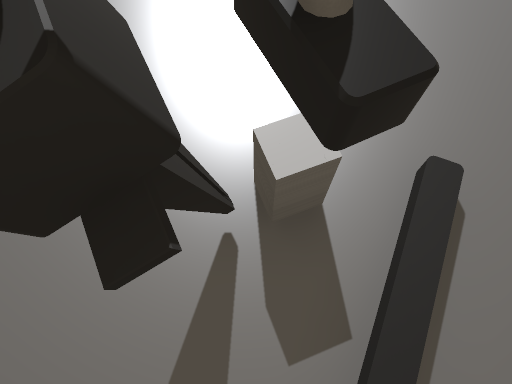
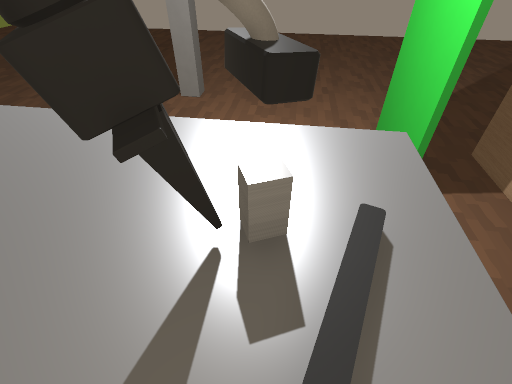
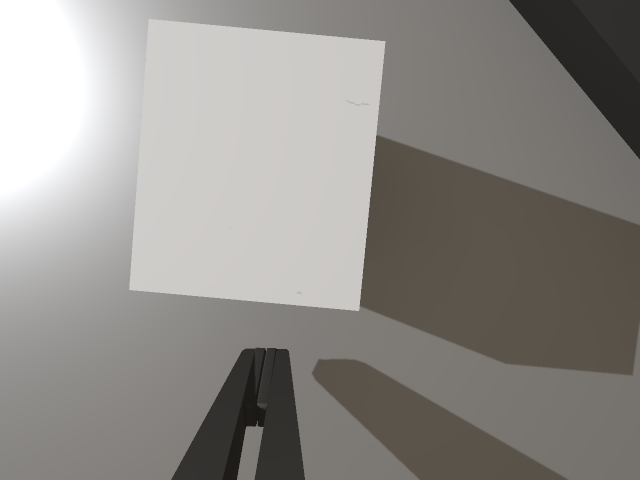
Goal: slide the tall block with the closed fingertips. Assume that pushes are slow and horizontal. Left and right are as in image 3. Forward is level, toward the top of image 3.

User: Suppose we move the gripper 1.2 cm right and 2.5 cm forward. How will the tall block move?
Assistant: It slides, and turns counterclockwise by about 10° (seen from above).

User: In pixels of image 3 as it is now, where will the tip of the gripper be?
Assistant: [318, 246]
